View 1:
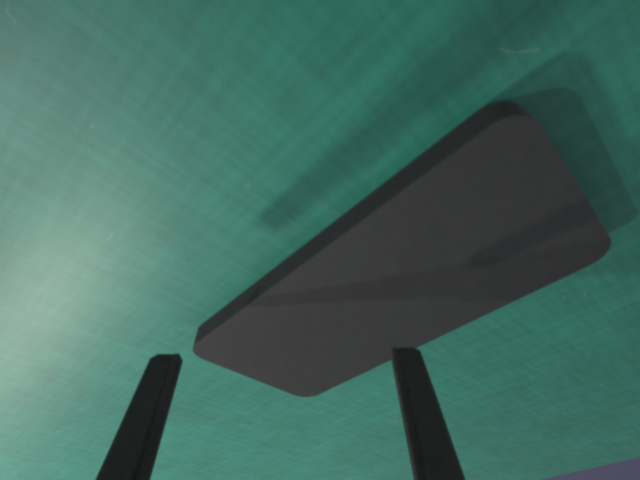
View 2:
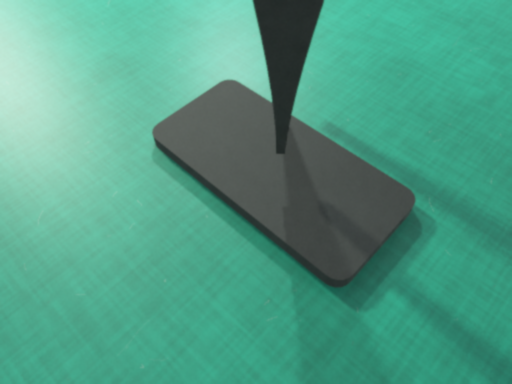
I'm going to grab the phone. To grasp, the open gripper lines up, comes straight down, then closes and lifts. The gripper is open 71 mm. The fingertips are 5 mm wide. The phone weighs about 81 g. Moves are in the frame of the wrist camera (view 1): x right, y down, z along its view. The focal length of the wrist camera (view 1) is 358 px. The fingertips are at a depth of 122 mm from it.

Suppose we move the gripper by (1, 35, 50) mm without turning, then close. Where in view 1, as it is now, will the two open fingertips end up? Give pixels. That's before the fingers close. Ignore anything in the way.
(224, 395) and (372, 391)

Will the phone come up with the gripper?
No
